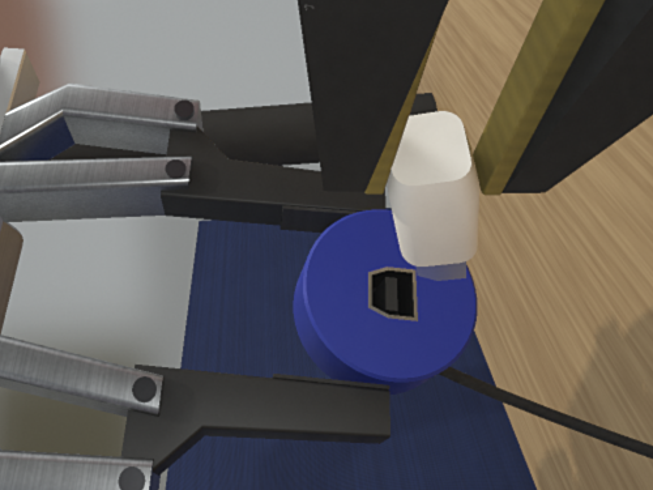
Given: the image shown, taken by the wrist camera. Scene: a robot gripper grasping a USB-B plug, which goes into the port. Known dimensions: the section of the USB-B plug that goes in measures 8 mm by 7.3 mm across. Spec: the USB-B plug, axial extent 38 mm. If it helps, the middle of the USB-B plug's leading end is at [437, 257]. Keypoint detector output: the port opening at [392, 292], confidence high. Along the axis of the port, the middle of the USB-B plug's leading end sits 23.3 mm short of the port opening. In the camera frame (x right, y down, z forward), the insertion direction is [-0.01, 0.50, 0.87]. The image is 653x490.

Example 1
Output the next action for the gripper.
Swing the USB-B plug's tail end 18.0 degrees to the right, pivoting on its leading end. Twist it 6.6 degrees clockwise, as seen from its tail end. Shift the USB-B plug 1.7 mm to the left and 0.8 mm toward the top of the picture. Then push it straight in.
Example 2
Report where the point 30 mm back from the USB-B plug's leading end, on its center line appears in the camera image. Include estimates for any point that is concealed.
[430, 177]
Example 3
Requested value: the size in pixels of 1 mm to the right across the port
5.2
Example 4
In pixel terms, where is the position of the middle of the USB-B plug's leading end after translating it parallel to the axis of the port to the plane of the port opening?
[401, 296]
